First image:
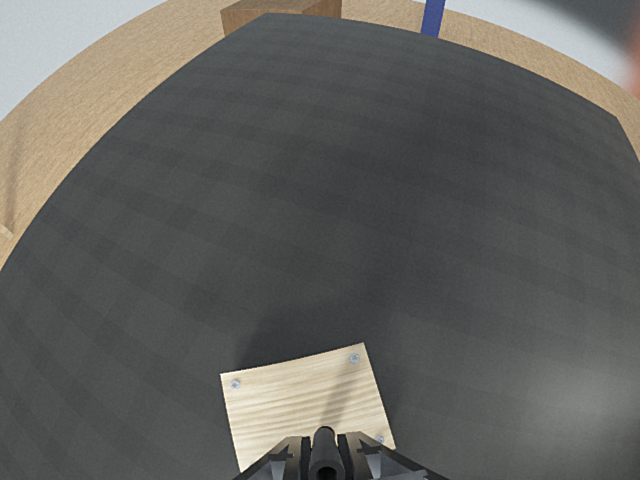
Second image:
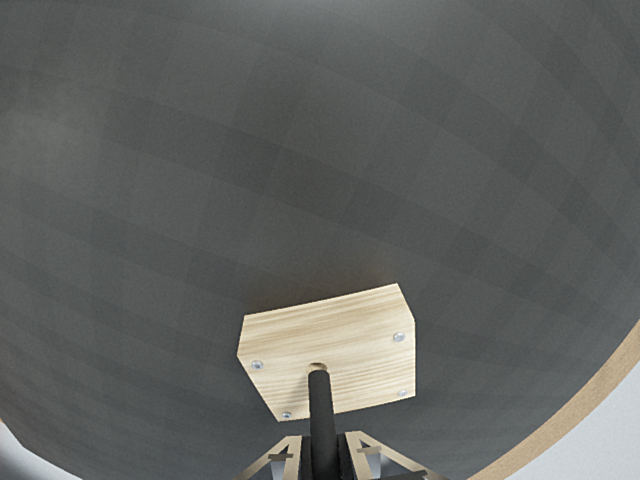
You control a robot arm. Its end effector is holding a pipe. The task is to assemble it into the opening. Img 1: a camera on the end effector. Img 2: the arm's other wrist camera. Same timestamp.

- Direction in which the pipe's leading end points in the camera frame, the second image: [-0.06, -0.39, 0.92]
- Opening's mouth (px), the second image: [316, 369]
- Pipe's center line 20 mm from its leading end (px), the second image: [322, 424]
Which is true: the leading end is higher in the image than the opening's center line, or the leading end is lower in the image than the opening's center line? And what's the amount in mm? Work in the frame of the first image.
0.5 mm lower
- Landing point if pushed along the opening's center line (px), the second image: [318, 368]
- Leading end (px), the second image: [318, 376]
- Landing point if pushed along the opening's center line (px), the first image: [323, 436]
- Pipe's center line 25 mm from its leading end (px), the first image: [324, 449]
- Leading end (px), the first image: [323, 437]
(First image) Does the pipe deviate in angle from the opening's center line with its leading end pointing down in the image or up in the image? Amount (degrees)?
4° up
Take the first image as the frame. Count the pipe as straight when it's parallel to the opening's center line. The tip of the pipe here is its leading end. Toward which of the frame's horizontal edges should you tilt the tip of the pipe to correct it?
Toward the bottom edge
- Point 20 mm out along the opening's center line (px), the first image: [325, 440]
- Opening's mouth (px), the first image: [325, 435]
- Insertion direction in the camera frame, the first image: [0.01, 0.52, 0.85]
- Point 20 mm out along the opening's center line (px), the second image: [319, 417]
